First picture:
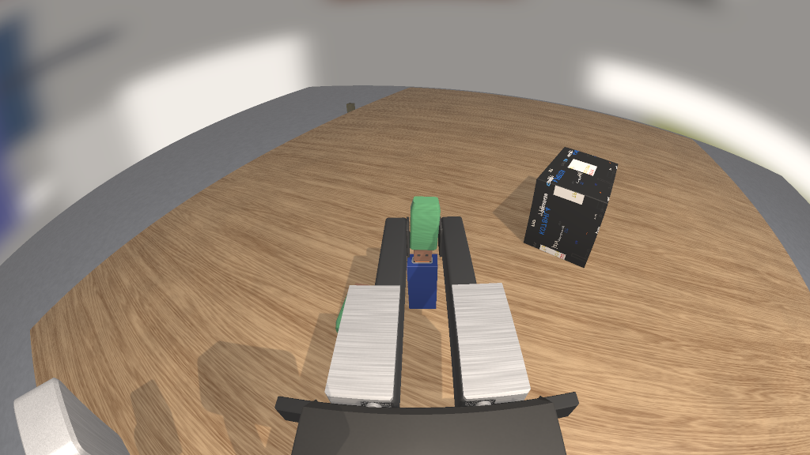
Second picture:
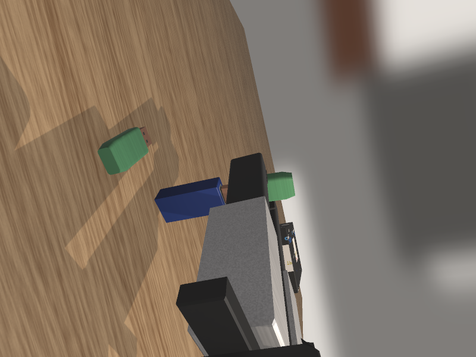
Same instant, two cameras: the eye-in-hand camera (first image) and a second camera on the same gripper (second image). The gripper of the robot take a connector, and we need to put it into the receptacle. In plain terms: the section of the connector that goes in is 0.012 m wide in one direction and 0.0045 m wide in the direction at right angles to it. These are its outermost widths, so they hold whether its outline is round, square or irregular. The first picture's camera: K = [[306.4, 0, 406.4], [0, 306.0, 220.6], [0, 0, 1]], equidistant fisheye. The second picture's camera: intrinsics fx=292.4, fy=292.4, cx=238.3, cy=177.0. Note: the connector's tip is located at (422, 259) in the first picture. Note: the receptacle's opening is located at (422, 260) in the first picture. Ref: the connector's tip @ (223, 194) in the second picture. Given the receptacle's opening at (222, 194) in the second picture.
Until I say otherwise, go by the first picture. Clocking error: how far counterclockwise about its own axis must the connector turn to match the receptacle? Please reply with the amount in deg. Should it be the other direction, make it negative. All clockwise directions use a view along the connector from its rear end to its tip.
-1.6
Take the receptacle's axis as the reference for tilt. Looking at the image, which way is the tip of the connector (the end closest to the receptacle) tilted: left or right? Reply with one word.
left
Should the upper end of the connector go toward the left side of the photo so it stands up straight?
Yes
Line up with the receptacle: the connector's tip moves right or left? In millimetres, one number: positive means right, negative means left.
0.0
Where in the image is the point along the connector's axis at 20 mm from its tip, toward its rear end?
(423, 236)
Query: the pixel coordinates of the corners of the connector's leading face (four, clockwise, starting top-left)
(413, 257), (431, 257), (431, 261), (413, 261)
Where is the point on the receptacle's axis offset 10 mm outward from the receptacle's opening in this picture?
(422, 248)
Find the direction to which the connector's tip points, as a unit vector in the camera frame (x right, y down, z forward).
[-0.02, 0.82, 0.57]
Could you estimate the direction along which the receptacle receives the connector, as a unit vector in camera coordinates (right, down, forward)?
[0.04, 0.82, 0.57]
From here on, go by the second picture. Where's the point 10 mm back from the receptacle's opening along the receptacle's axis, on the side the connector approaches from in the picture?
(237, 191)
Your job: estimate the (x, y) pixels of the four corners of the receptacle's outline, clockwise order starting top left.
(220, 185), (226, 199), (225, 203), (219, 188)
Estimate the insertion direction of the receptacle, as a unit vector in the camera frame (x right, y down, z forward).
[-0.95, 0.20, 0.22]
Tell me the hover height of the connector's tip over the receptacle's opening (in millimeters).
0.5
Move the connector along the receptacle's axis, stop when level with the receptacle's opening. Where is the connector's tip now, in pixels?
(223, 194)
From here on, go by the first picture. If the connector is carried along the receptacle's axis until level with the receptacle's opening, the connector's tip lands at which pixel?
(422, 259)
